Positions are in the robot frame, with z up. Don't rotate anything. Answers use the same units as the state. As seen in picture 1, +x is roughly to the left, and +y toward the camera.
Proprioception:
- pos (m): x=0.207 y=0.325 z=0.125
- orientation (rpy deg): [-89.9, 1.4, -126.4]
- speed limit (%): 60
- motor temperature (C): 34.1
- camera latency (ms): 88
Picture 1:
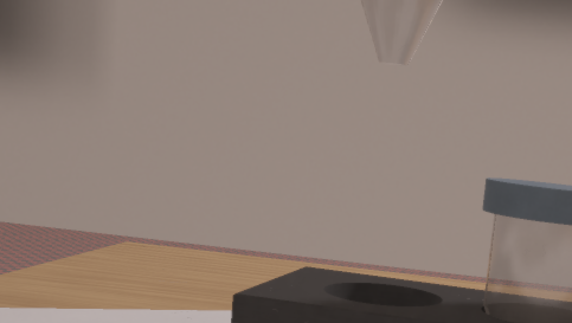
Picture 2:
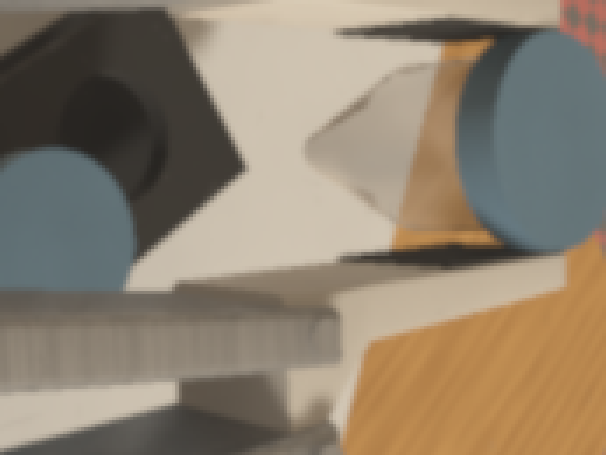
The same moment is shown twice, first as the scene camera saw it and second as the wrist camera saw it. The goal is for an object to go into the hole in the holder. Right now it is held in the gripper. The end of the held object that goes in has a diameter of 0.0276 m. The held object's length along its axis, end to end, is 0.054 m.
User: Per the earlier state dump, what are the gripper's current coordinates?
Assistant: x=0.207 y=0.325 z=0.125
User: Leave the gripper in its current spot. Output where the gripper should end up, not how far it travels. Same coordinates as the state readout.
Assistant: x=0.207 y=0.325 z=0.125
